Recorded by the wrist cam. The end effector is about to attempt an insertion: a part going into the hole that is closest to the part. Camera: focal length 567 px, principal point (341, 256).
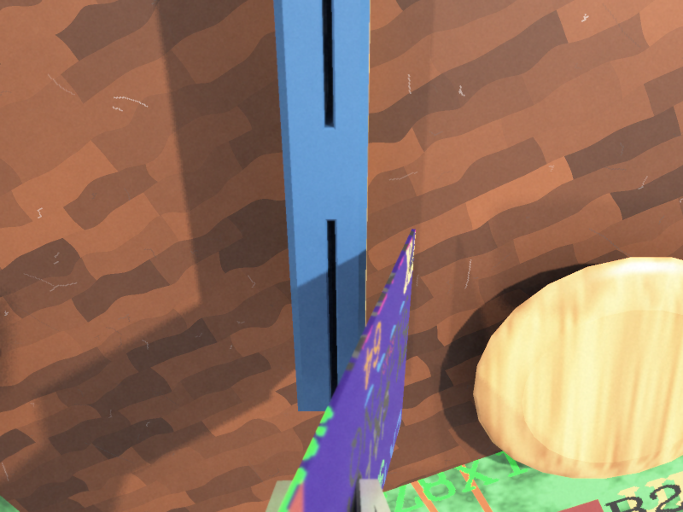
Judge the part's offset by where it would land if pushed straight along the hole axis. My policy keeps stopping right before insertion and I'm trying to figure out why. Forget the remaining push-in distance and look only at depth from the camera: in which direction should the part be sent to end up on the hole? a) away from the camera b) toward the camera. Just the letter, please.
b
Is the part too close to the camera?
No.
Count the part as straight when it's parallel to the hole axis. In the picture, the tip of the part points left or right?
right
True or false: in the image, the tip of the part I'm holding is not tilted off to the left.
True
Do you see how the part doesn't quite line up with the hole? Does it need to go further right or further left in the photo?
It needs to go further left.
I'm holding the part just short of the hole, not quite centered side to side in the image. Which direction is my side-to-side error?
Rightward.
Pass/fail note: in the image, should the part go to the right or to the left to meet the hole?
To the left
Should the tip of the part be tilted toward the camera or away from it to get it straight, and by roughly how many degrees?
Toward the camera, 7°
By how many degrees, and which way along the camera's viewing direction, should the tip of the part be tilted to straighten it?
7° toward the camera
